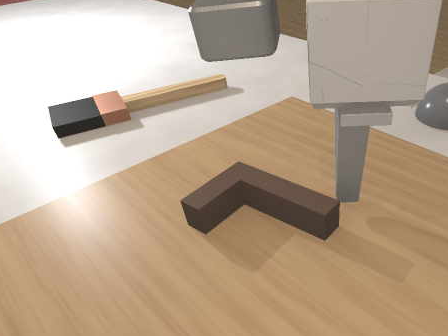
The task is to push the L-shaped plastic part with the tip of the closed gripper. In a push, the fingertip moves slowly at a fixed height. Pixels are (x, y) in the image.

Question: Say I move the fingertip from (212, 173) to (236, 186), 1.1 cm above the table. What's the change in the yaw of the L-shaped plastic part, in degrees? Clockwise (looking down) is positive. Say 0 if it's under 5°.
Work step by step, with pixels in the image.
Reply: In the image, it goes mostly right.
The center of mass is at (259, 199).
The push's line passes through the center of mass.
Pushing right, through the center of mass, slides it with almost no turn.
Answer: 0
